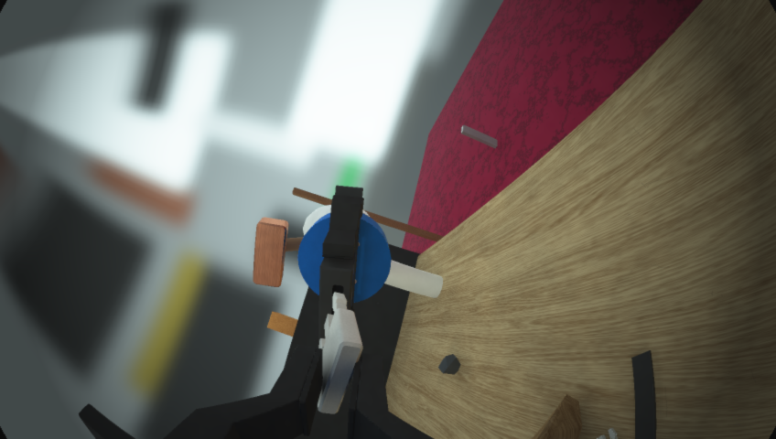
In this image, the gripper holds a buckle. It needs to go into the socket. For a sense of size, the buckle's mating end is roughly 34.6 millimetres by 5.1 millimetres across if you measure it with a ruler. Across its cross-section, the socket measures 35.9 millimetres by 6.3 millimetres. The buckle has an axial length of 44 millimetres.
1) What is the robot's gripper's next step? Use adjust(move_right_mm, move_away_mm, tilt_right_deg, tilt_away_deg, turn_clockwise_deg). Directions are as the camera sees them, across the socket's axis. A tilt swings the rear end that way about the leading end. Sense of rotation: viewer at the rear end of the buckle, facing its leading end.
adjust(2.2, 10.4, -10, 1, -13)
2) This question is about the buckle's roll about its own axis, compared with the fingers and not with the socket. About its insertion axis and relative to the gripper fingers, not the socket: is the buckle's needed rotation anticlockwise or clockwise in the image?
anticlockwise
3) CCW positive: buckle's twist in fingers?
-13°
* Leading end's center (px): [331, 320]
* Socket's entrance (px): [336, 312]
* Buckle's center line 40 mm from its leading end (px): [337, 377]
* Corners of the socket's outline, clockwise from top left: [332, 284], [343, 285], [341, 337], [330, 336]
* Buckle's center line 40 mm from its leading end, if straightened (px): [319, 376]
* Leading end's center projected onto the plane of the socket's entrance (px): [336, 296]
